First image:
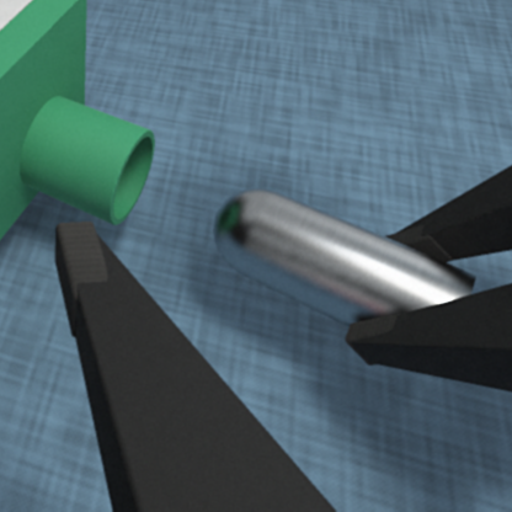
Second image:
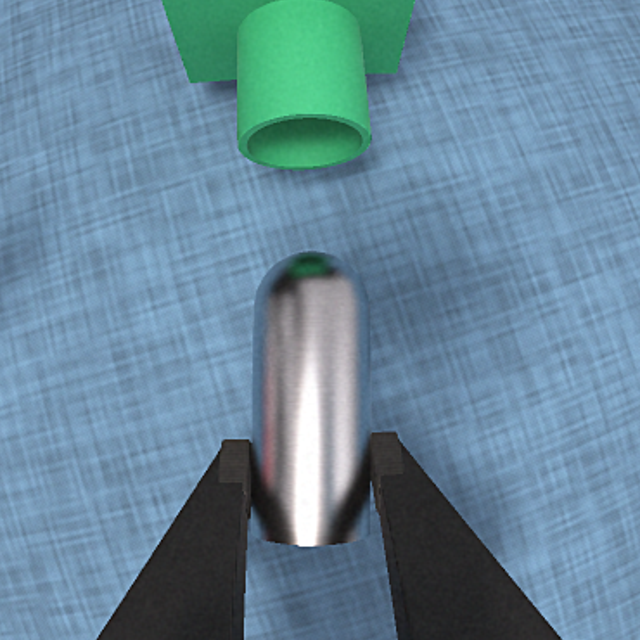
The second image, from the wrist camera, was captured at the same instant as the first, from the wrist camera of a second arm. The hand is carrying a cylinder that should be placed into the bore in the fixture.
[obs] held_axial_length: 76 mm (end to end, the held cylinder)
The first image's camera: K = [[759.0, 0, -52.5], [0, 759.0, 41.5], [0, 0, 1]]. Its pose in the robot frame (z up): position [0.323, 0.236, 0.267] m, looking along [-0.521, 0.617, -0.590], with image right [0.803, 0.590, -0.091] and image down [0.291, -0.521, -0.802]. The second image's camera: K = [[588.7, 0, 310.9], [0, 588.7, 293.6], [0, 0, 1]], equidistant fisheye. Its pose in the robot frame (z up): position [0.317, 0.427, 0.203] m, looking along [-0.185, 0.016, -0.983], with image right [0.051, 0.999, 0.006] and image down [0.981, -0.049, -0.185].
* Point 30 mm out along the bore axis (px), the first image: (210, 209)
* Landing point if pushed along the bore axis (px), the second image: (306, 146)
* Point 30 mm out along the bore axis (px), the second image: (309, 243)
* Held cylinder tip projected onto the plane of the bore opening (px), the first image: (134, 179)
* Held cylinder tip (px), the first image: (217, 214)
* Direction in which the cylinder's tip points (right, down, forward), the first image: [-0.77, -0.31, 0.56]
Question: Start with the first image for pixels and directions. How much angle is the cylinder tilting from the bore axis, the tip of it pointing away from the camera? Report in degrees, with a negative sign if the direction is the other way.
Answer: 3
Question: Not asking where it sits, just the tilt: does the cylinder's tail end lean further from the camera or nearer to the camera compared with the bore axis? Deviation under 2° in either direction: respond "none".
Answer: Nearer
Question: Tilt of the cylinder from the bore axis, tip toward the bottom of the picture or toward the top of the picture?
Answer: Up
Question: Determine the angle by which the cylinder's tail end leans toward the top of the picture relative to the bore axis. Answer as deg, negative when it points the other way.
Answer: -2
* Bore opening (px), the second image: (304, 144)
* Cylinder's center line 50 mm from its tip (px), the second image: (311, 437)
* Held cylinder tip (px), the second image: (312, 254)
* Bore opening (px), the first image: (133, 177)
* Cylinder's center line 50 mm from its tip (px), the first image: (366, 281)
